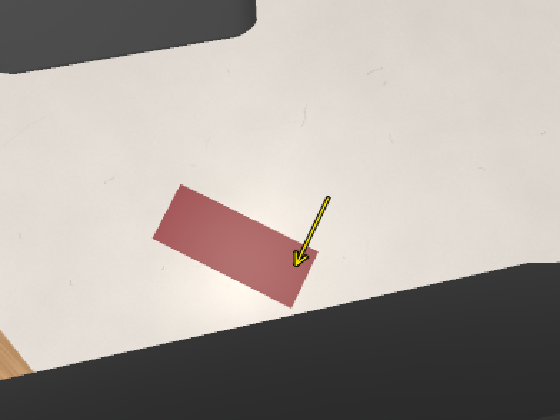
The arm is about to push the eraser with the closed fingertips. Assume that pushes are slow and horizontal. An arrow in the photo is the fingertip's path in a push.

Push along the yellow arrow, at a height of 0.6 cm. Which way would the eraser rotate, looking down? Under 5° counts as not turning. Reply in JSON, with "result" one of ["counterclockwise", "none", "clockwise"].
{"result": "clockwise"}
